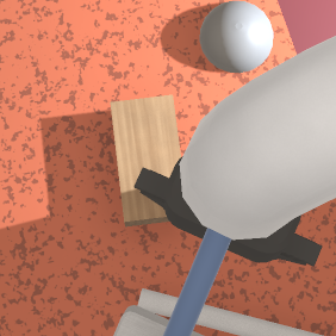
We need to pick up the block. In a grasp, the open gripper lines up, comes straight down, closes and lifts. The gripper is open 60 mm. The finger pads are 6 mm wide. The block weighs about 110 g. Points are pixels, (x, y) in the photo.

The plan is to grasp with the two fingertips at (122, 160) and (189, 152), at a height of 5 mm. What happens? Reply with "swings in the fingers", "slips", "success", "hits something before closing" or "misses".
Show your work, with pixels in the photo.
Way in: a finger hits the block at (117, 158).
Answer: hits something before closing
